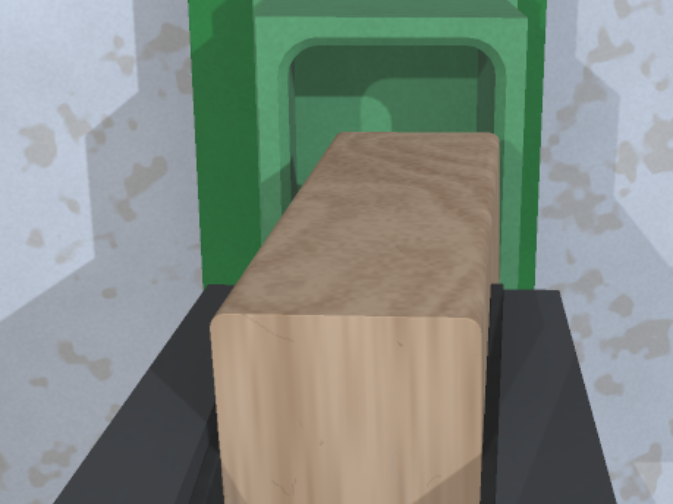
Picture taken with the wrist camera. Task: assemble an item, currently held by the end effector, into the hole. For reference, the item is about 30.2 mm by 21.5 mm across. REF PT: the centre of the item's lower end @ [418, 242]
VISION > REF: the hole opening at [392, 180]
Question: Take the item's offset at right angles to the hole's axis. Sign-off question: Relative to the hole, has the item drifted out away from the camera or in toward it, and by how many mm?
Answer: Out away from the camera, 7.9 mm

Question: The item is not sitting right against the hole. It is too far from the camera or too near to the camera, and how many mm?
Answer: Too far from the camera, by 7.9 mm.

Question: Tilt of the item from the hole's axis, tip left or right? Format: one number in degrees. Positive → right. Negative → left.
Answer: +9.2

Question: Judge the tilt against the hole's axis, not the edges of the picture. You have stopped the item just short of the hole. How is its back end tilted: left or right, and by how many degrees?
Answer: Left, 9.2°

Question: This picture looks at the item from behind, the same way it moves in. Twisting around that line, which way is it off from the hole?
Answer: Counterclockwise.

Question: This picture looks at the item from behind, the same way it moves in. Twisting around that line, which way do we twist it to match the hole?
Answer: Clockwise.

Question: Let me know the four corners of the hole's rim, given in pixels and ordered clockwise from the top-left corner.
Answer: [286, 47], [497, 47], [490, 302], [293, 306]

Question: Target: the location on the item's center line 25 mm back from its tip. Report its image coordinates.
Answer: [397, 317]

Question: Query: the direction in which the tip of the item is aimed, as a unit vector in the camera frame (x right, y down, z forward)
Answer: [0.06, -0.30, 0.95]

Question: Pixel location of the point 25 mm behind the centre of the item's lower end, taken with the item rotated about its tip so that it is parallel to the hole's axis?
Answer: [433, 317]

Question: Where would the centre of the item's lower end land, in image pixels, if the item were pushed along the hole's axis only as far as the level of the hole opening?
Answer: [416, 232]
